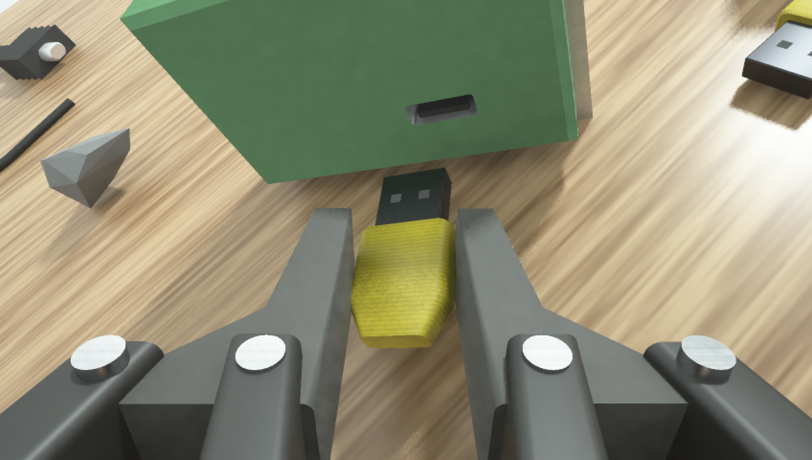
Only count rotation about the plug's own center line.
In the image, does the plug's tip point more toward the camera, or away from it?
away
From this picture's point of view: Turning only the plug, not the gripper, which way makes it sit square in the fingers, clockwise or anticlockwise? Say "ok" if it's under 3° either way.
clockwise
